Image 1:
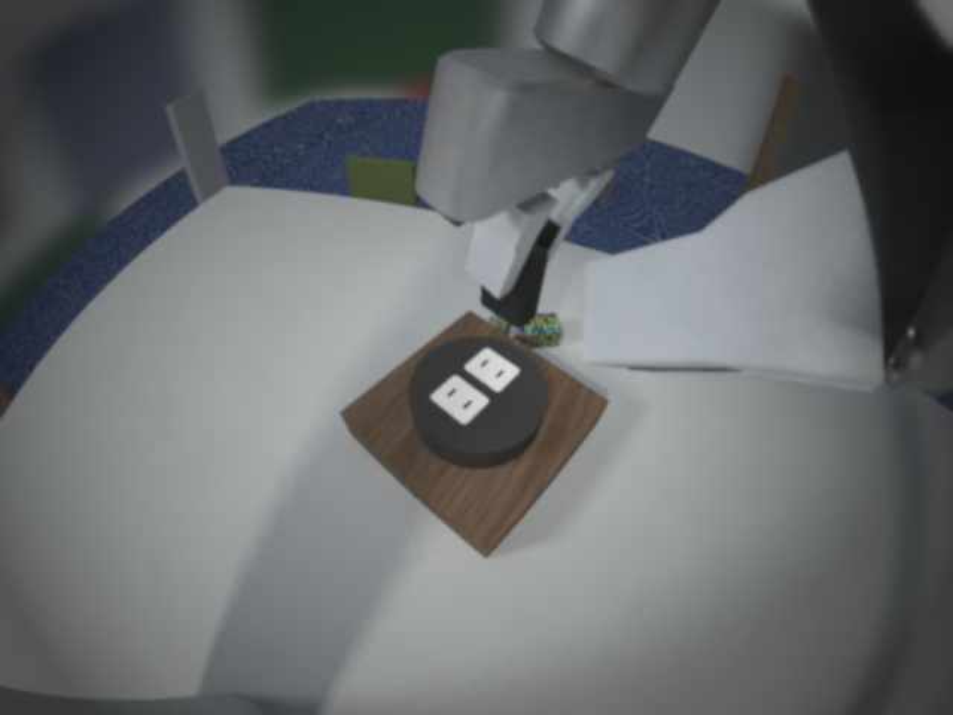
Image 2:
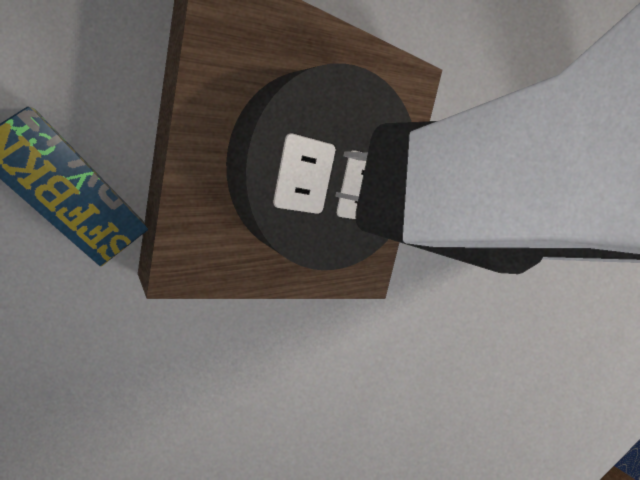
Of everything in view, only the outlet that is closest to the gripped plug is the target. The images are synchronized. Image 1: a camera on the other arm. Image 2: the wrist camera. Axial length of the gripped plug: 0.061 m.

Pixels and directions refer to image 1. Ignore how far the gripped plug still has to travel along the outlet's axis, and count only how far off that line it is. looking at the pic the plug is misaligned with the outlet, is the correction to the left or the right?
to the left
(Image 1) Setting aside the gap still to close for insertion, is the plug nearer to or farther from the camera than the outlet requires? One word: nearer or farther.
farther
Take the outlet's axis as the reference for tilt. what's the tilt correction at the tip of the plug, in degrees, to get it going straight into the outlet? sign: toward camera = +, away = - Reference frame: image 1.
+3.0°
